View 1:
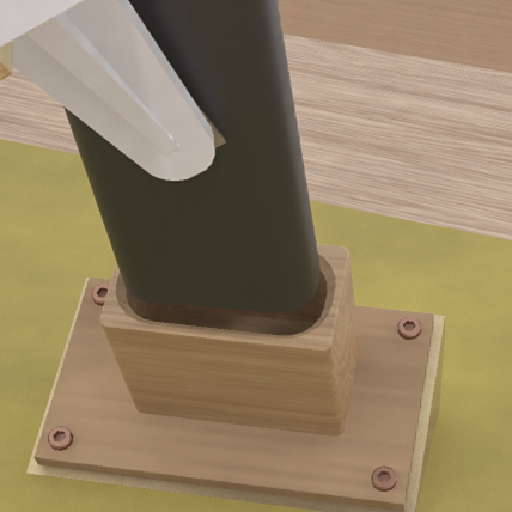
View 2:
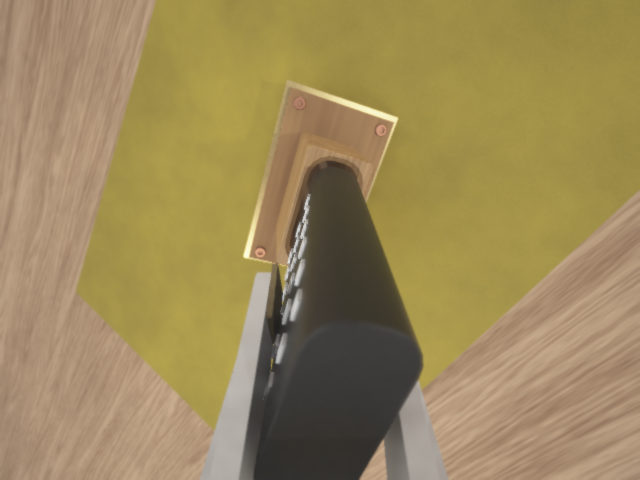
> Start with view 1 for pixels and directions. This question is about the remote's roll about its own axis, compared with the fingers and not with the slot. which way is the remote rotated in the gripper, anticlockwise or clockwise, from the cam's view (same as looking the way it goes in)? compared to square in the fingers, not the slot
clockwise
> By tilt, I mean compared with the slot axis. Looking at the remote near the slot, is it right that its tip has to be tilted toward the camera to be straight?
No
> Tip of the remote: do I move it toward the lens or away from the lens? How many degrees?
Away from the lens, 6°
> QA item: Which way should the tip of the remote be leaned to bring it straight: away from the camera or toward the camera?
The tip should be leaned 6° away from the camera.
